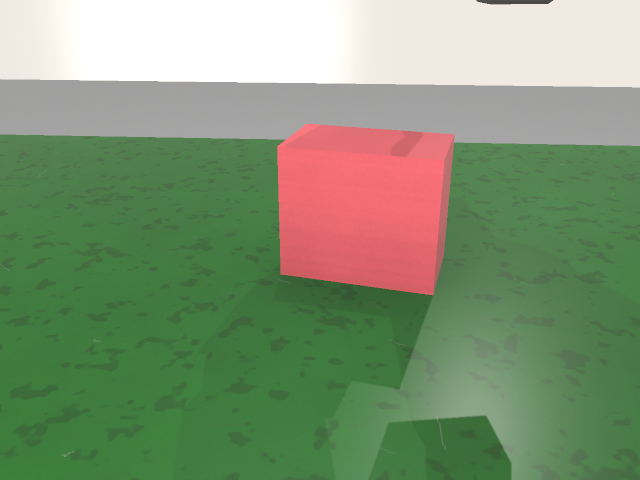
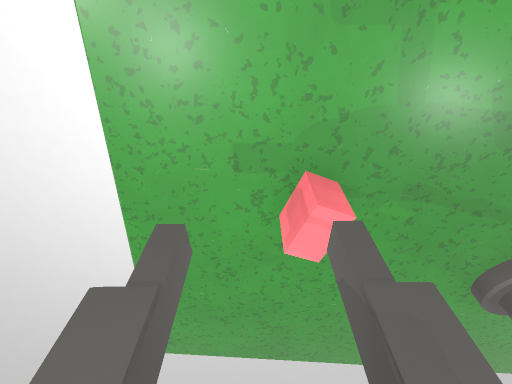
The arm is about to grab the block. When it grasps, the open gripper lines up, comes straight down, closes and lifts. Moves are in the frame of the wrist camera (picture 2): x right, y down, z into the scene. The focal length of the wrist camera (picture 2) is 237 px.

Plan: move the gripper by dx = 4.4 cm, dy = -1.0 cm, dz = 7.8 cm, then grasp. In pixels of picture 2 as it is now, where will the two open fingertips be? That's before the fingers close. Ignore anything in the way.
(270, 206) and (353, 205)

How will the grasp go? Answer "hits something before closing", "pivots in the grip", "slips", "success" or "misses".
success

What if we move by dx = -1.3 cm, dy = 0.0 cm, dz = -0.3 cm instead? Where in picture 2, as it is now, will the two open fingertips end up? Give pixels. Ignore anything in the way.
(159, 238) and (302, 236)

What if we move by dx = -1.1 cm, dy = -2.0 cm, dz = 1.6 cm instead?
(177, 195) and (299, 193)

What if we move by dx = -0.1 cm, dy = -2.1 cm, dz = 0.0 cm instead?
(187, 194) and (327, 191)

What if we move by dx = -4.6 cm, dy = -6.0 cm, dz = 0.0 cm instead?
(93, 113) and (232, 110)

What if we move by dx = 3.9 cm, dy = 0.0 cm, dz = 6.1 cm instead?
(265, 221) and (356, 219)

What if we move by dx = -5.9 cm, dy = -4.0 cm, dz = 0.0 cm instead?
(65, 153) and (204, 150)

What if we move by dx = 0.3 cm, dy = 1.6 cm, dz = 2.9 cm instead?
(208, 253) and (319, 252)
